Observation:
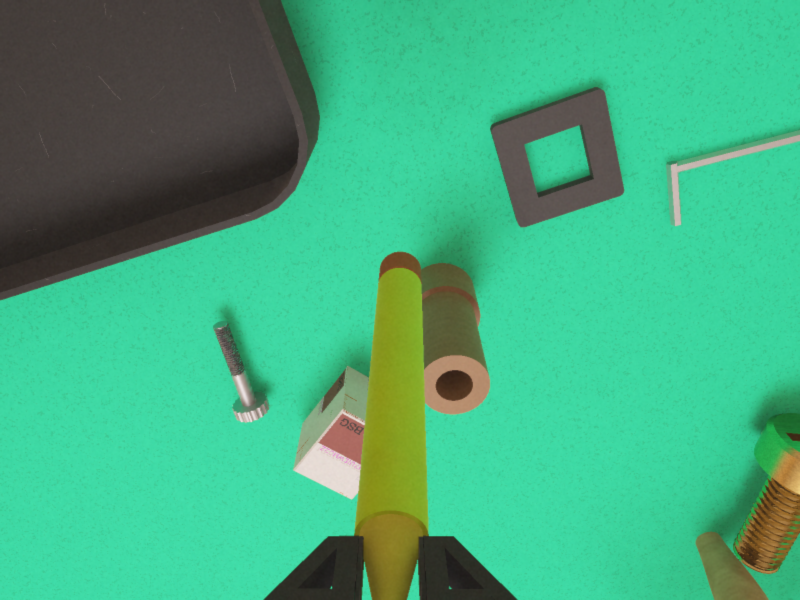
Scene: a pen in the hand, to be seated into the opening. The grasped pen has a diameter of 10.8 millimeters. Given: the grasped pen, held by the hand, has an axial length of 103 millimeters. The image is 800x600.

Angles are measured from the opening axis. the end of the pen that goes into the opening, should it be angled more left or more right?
left
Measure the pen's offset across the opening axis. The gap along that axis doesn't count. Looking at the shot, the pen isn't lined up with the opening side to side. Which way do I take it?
Right
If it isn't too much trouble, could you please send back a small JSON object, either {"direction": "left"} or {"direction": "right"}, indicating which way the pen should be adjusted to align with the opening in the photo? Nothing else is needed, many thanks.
{"direction": "right"}
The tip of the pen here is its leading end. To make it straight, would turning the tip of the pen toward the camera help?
No
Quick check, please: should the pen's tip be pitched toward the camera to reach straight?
No
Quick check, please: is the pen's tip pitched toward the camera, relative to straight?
Yes
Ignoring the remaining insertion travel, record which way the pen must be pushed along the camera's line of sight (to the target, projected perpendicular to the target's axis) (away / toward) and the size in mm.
Away, 42.6 mm
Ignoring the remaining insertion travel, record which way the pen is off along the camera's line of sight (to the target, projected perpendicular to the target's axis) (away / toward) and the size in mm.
Toward, 42.6 mm
